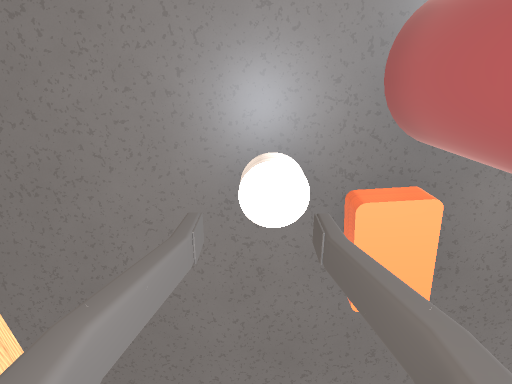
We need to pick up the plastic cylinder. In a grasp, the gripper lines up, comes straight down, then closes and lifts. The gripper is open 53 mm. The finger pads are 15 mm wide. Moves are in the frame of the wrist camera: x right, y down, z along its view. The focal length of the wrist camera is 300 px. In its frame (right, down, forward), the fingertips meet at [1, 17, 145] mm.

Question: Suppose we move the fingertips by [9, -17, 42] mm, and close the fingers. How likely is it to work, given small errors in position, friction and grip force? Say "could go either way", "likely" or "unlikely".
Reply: likely
